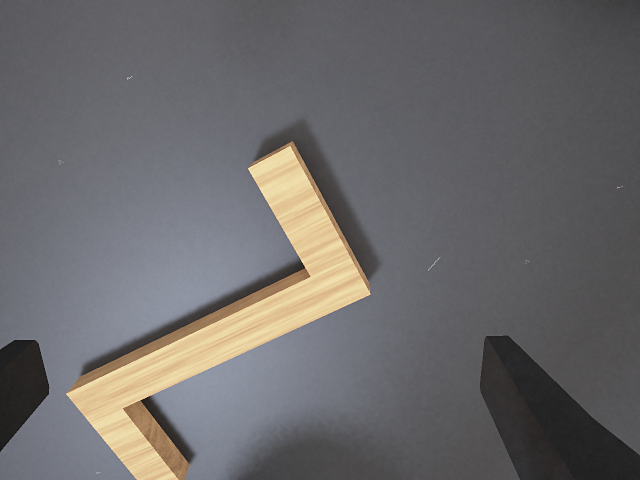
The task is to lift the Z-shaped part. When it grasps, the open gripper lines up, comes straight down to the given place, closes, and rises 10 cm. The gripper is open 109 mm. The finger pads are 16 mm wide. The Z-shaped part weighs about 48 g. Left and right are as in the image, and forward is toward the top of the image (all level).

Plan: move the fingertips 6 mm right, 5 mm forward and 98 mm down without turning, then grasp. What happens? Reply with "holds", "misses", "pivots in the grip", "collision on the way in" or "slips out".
misses
